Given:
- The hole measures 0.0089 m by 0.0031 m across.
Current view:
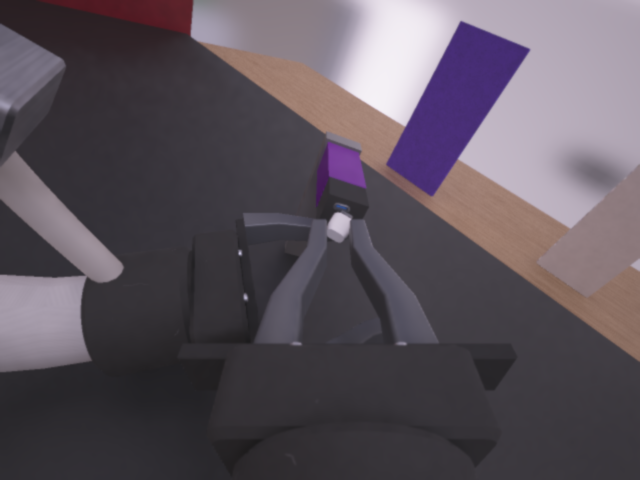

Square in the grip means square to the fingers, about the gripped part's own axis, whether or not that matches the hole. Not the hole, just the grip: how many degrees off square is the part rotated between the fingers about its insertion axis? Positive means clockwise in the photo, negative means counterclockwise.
24°
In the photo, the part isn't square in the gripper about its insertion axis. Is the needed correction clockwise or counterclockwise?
Counterclockwise
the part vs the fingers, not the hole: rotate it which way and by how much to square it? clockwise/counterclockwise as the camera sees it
counterclockwise, 24°
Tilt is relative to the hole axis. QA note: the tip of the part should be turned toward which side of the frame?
Left
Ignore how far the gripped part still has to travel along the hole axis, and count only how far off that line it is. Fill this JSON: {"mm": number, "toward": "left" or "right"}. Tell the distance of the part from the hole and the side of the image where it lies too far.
{"mm": 3, "toward": "right"}
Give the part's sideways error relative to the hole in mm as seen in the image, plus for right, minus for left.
+3 mm
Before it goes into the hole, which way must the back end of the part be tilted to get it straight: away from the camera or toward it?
The back end must be tilted 4° away from the camera.
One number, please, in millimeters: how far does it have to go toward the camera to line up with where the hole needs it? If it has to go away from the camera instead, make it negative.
+3 mm
